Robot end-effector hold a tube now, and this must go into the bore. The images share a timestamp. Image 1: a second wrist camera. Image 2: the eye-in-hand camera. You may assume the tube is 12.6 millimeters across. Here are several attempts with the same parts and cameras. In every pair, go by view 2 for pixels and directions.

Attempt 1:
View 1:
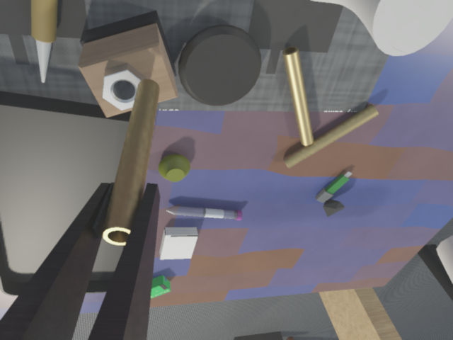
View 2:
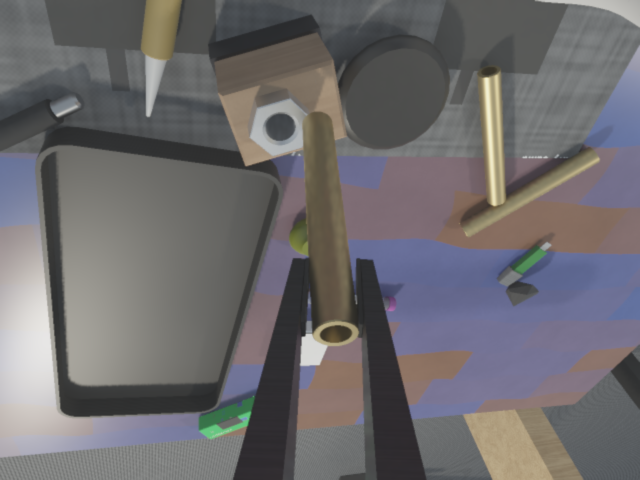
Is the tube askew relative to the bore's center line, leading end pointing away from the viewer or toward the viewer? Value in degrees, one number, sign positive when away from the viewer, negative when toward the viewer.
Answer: -1
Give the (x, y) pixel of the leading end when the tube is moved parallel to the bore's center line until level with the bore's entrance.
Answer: [315, 119]
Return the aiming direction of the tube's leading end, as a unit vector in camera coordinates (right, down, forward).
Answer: [-0.05, -0.72, 0.69]

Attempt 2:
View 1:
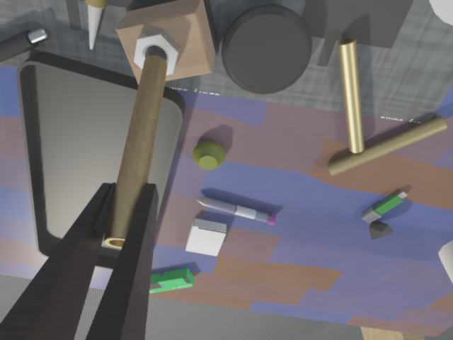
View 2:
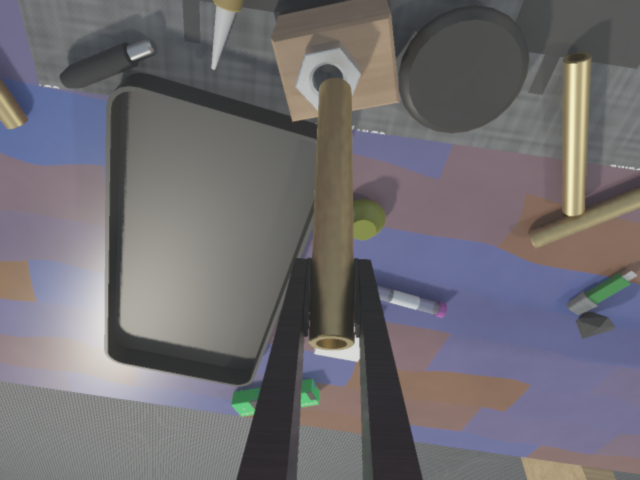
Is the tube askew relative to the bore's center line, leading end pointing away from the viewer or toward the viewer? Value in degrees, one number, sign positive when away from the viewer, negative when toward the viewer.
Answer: -18
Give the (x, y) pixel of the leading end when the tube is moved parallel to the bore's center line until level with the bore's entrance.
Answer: [335, 78]
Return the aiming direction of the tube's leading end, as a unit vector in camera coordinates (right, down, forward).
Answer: [0.03, -0.85, 0.52]
